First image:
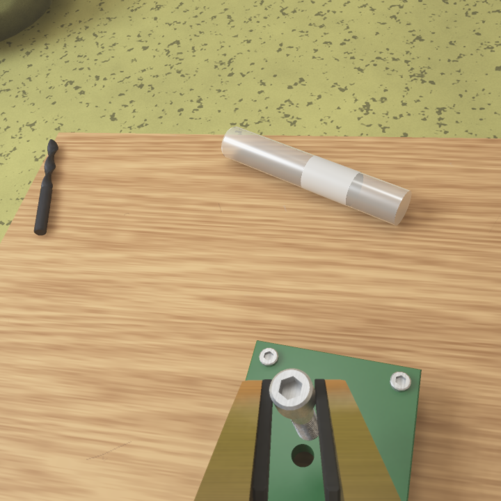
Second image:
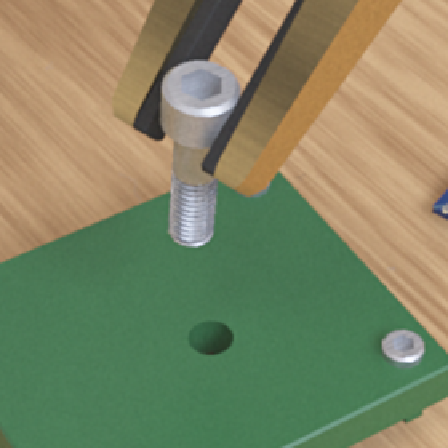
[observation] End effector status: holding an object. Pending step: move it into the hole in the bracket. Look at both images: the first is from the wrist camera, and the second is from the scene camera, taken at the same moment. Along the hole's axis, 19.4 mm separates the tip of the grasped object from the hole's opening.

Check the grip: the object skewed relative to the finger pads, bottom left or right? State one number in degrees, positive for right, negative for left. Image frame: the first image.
9
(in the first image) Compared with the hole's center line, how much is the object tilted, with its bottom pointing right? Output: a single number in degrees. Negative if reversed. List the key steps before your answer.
Bottom at (309, 429)
20 mm back along its center line: (295, 398)
If it were straight, that would be at (303, 398)
The difference has a component of 8.4 px left
At about 4.58 px/mm, that's 8.4 / 4.58 = 1.8 mm
Its top leans asin(1.8 / 20) = 5° that way, so its bottom points right
Answer: 5
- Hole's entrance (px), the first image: (302, 455)
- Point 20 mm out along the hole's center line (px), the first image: (297, 430)
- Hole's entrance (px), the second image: (210, 337)
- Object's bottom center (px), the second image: (190, 230)
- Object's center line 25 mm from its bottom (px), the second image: (201, 91)
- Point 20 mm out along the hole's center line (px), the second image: (209, 236)
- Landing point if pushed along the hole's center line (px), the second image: (193, 328)
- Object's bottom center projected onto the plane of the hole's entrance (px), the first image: (313, 453)
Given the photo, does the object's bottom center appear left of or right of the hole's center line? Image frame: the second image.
Left
